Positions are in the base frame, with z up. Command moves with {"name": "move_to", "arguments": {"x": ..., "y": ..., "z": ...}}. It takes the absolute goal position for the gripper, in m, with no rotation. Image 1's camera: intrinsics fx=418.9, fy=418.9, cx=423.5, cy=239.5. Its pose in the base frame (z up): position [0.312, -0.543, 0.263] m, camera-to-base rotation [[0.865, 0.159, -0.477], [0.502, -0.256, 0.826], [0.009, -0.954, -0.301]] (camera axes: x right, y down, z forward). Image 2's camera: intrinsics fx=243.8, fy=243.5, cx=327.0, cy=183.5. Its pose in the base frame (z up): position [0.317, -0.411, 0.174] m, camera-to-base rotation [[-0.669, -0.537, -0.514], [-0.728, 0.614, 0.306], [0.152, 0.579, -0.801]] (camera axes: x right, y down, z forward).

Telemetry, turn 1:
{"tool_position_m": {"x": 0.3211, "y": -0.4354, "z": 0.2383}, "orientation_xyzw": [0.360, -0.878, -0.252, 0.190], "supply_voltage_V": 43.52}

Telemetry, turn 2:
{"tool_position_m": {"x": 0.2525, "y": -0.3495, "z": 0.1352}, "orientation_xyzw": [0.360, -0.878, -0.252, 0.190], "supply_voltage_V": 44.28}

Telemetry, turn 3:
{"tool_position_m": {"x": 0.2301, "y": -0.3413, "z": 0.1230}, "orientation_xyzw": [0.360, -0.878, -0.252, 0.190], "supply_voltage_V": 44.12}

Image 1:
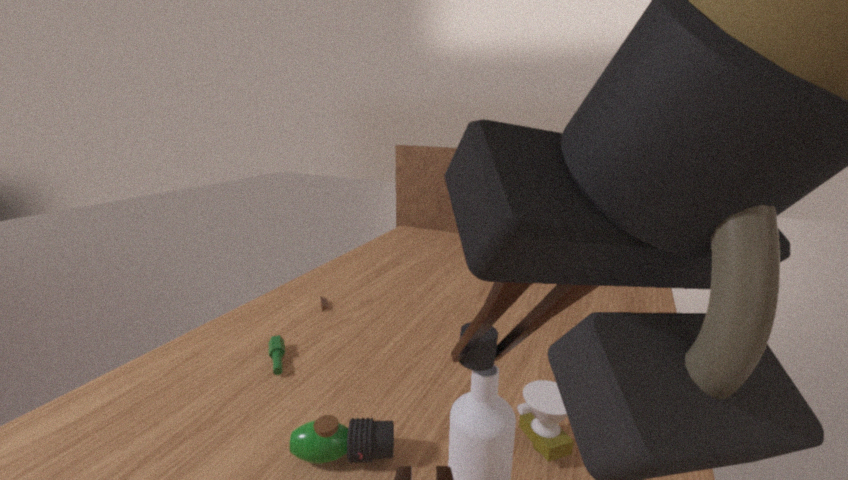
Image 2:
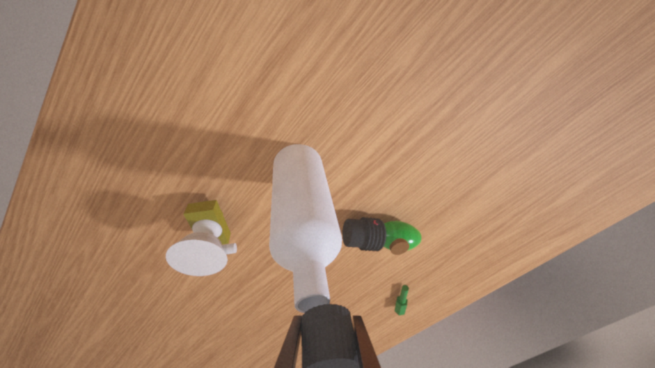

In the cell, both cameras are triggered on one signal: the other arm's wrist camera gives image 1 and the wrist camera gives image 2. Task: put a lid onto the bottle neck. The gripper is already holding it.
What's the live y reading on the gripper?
-0.3413 m

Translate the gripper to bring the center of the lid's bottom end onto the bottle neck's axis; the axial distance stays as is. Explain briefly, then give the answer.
Now at {"x": 0.2301, "y": -0.3413, "z": 0.1230}
Move by {"x": 0.0056, "y": 0.0020, "z": 0.0000}
x: 0.2301 + 0.0056 = 0.2357
y: -0.3413 + 0.0020 = -0.3393
z: 0.1230 + 0.0000 = 0.1230
Answer: {"name": "move_to", "arguments": {"x": 0.2357, "y": -0.3393, "z": 0.1230}}

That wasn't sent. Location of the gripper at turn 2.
{"x": 0.2525, "y": -0.3495, "z": 0.1352}
